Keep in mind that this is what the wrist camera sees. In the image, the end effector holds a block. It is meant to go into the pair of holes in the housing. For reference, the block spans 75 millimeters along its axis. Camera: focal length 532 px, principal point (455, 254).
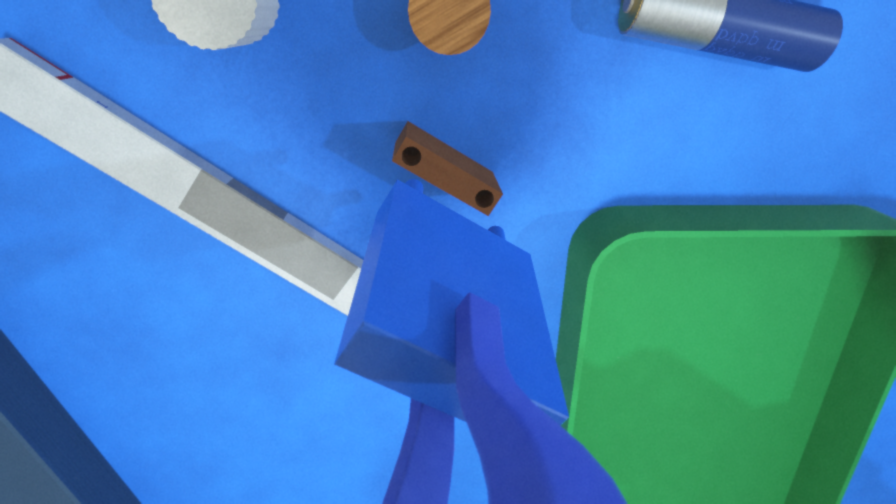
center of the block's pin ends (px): (455, 210)
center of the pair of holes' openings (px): (448, 178)
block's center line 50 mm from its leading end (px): (455, 310)
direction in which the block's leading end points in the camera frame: [0.00, -0.51, 0.86]
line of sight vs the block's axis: 26°
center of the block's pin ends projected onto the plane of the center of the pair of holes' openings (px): (451, 188)

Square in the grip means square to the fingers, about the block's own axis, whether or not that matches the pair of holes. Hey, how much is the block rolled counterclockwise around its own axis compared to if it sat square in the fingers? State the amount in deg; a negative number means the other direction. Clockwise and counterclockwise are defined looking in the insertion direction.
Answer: 0

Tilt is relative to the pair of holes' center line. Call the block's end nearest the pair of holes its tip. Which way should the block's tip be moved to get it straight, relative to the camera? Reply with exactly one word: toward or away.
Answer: away

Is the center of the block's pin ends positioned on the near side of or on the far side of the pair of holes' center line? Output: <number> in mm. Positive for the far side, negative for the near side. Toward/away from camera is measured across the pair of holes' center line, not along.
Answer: 3.8

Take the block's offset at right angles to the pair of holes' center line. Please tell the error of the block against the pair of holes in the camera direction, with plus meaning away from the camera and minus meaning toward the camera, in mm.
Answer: +3.8 mm
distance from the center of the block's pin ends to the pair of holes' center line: 3.8 mm
